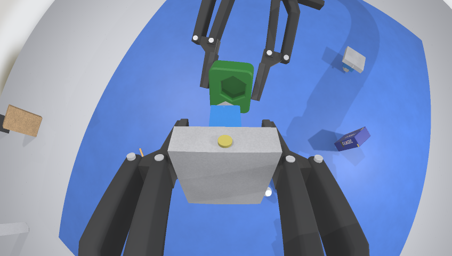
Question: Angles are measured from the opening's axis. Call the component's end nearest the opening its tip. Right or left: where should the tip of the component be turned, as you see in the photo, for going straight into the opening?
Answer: right

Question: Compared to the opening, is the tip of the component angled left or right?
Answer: Left.

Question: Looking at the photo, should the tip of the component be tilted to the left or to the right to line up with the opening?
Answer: To the right.

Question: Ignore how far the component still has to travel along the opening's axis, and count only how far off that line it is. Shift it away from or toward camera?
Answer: Toward
